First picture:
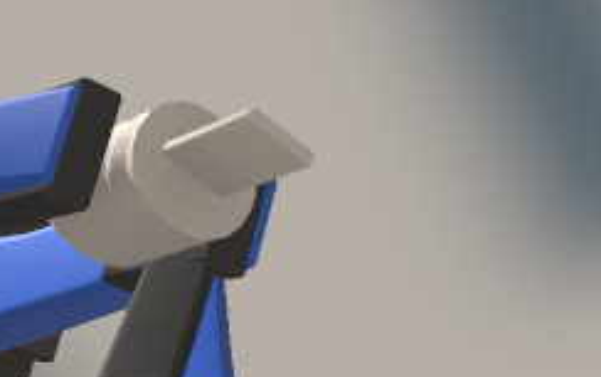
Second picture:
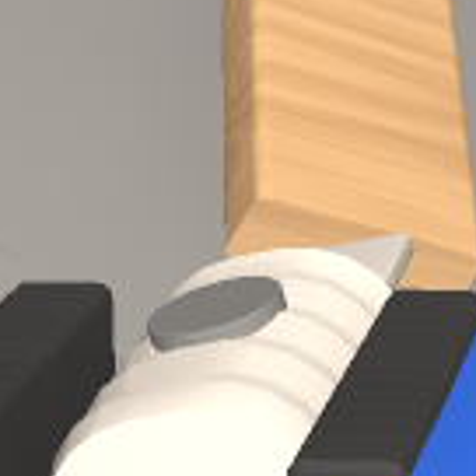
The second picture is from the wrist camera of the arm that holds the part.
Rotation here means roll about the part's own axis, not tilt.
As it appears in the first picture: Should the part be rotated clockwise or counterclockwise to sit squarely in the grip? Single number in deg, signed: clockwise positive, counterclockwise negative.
-13
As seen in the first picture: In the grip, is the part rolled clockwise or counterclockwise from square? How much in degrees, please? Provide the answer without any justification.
clockwise, 13°
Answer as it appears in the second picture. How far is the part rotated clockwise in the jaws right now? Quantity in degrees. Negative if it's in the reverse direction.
-13
